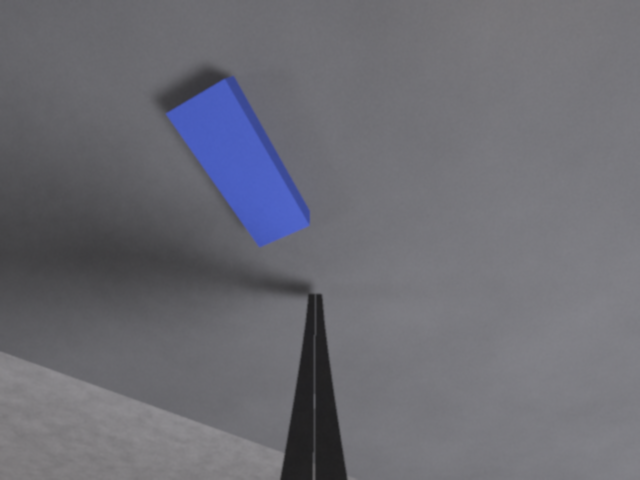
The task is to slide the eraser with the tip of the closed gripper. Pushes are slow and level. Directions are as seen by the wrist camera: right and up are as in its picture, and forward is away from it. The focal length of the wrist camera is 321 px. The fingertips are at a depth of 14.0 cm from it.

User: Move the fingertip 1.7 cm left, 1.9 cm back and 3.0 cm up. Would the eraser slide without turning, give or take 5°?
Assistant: Yes

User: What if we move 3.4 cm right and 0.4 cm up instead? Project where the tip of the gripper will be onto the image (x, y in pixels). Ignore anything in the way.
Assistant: [394, 290]

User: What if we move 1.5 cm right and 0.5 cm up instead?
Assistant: [348, 288]
